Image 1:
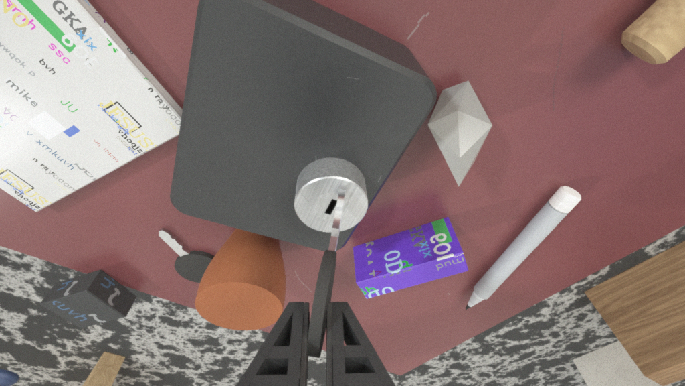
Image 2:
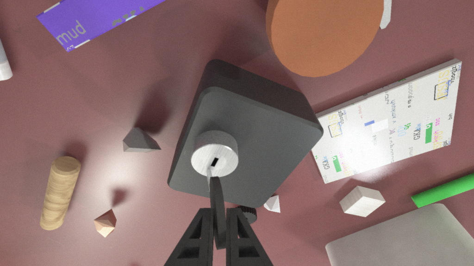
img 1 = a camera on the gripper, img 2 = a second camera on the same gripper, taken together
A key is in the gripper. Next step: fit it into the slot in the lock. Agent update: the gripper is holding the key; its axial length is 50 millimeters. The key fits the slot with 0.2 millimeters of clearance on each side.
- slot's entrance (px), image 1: (331, 207)
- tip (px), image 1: (342, 190)
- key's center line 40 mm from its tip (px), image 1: (320, 317)
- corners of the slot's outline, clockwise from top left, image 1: (332, 198), (338, 200), (330, 214), (324, 213)
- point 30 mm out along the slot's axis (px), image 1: (332, 278)
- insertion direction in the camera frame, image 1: [-0.04, -0.62, 0.78]
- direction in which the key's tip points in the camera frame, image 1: [0.15, -0.86, 0.48]
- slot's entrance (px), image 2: (214, 162)
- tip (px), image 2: (208, 172)
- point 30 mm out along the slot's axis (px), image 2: (211, 211)
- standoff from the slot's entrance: 0.7 mm
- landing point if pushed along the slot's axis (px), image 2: (208, 171)
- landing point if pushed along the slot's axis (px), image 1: (342, 189)
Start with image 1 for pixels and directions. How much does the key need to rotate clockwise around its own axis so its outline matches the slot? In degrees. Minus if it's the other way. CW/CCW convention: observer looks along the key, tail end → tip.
21
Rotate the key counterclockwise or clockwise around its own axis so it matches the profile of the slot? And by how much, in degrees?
clockwise, 21°
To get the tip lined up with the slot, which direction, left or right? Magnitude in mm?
left, 4.1 mm
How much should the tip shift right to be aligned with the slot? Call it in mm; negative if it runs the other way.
-4.1
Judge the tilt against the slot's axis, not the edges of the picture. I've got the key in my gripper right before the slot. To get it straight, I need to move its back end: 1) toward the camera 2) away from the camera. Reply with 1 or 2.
1
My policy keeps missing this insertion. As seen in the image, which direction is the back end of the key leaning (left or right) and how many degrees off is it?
Left, 11 degrees
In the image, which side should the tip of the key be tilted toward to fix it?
Left
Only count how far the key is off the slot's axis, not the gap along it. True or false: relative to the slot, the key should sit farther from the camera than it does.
True
